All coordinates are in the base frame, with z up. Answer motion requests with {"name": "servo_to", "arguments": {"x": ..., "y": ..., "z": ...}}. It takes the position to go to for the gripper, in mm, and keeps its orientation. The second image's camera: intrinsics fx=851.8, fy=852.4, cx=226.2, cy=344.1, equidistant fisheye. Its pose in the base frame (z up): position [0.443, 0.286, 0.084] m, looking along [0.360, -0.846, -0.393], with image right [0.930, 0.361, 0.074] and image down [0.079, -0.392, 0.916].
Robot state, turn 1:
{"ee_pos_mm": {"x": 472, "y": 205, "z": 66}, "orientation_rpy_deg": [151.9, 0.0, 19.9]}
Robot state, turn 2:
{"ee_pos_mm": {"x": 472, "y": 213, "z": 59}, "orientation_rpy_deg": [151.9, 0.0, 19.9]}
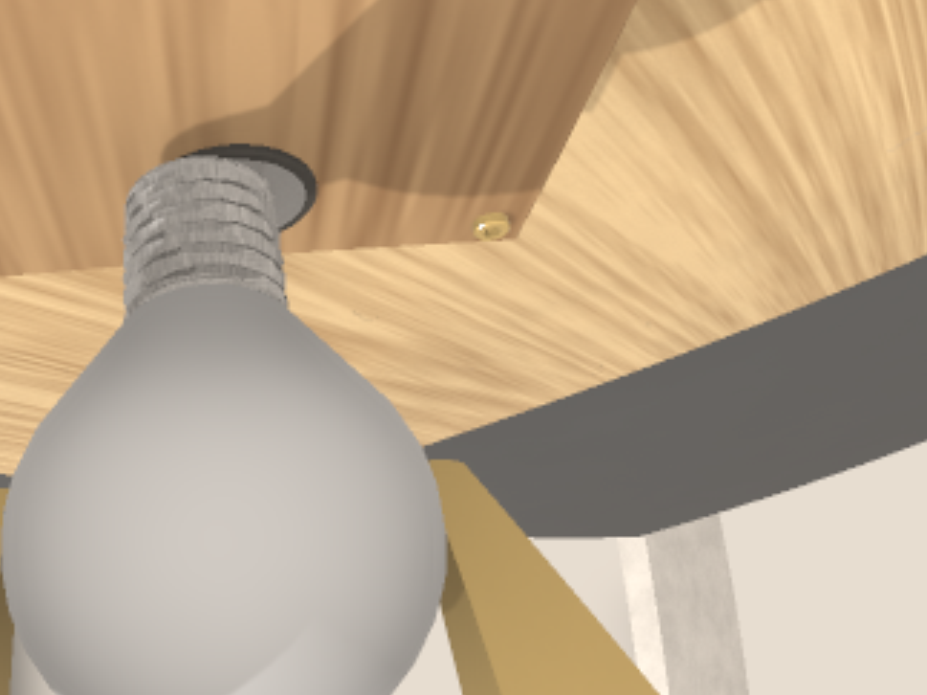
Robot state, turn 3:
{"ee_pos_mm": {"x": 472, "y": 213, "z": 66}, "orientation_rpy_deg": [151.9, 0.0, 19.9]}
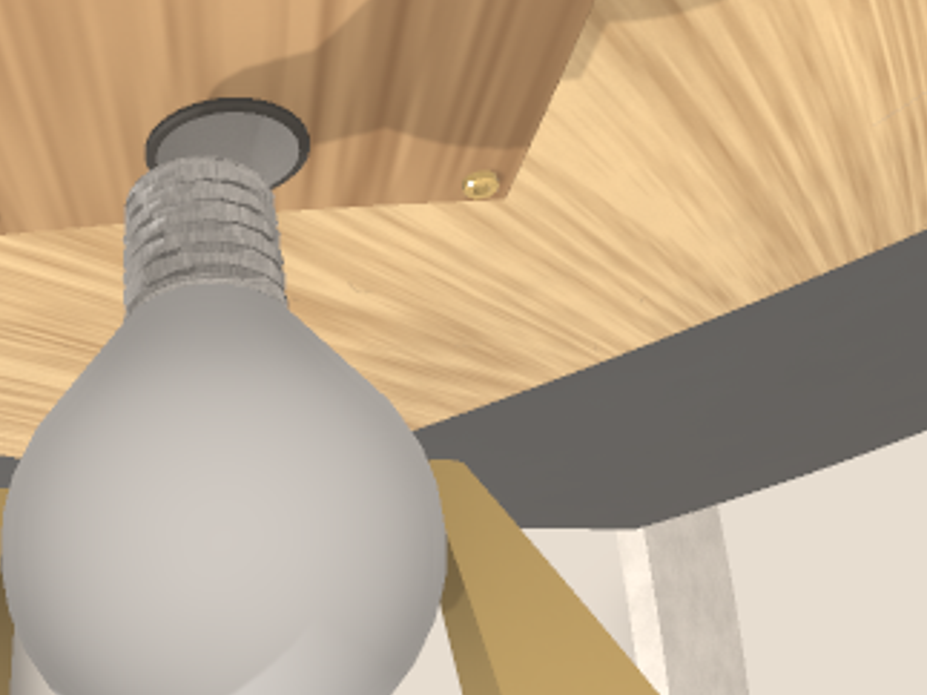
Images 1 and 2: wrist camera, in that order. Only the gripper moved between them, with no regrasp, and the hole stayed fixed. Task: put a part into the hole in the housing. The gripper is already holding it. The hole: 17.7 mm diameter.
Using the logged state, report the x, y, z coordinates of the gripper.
{"x": 472, "y": 213, "z": 66}
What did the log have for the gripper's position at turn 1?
{"x": 472, "y": 205, "z": 66}
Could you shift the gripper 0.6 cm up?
{"name": "servo_to", "arguments": {"x": 472, "y": 213, "z": 72}}
